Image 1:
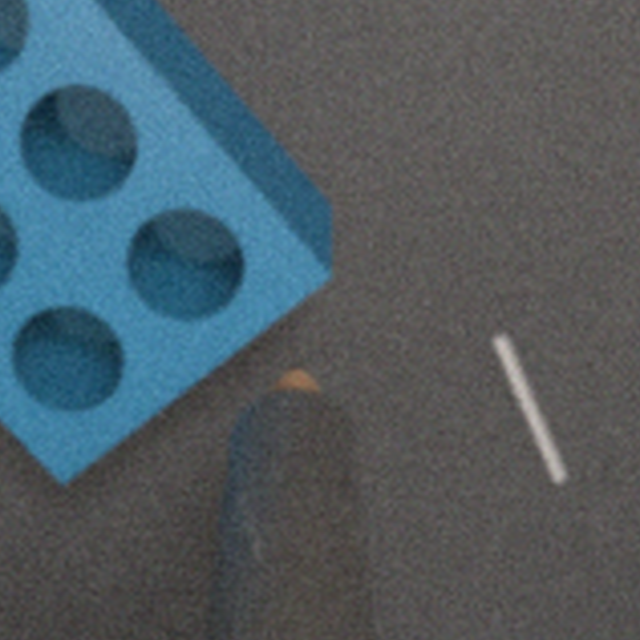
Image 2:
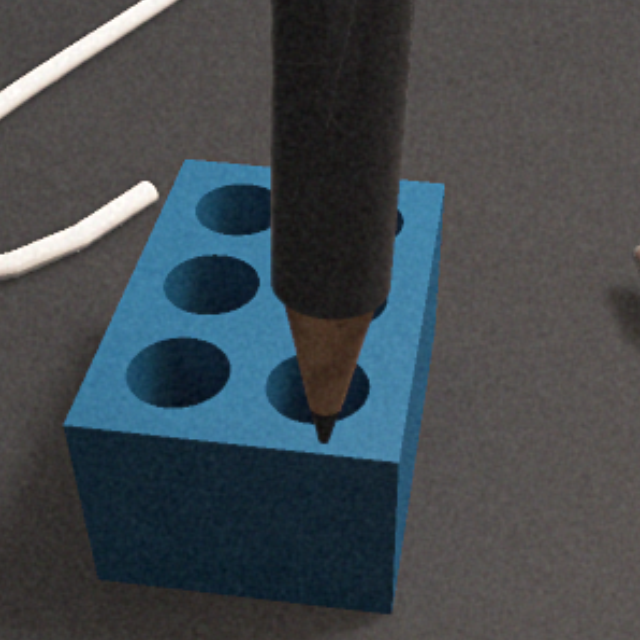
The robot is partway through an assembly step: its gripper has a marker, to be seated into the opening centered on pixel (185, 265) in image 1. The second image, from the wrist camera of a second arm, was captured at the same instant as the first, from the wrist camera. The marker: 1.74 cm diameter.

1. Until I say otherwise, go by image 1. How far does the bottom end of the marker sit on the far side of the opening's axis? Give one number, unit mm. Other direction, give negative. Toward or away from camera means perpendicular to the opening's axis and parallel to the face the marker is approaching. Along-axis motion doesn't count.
+10.3
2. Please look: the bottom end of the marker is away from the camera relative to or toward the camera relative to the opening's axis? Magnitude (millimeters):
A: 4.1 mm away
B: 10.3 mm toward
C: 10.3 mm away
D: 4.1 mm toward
C
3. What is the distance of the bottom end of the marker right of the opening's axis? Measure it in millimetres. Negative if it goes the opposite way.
+20.2
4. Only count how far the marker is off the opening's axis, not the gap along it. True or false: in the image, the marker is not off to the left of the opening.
True
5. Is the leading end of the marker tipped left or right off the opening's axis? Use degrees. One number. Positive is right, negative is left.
-1
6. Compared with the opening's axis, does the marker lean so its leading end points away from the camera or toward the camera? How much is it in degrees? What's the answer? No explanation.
away, 3 degrees
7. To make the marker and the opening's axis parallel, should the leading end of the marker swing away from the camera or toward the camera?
toward
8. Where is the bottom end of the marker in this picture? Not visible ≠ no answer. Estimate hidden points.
[296, 369]
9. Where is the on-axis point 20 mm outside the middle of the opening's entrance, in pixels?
[171, 305]
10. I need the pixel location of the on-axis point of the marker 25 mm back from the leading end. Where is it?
[294, 427]
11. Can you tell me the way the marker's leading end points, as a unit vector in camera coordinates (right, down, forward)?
[-0.02, -0.28, 0.96]
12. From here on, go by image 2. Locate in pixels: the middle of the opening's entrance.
[317, 386]
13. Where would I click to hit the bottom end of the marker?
[323, 440]
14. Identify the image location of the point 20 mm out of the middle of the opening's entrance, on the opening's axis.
[316, 301]
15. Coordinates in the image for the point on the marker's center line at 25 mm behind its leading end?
[329, 321]
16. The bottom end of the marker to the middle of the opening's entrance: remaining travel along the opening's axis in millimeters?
9.6 mm
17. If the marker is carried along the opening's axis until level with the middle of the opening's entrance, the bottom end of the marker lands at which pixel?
[324, 480]
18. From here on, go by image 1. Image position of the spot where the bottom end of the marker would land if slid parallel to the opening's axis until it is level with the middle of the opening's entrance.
[297, 347]
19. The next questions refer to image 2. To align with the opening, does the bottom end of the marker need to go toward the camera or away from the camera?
away
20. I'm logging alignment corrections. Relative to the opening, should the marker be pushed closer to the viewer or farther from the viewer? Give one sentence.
It should be pushed farther from the viewer.
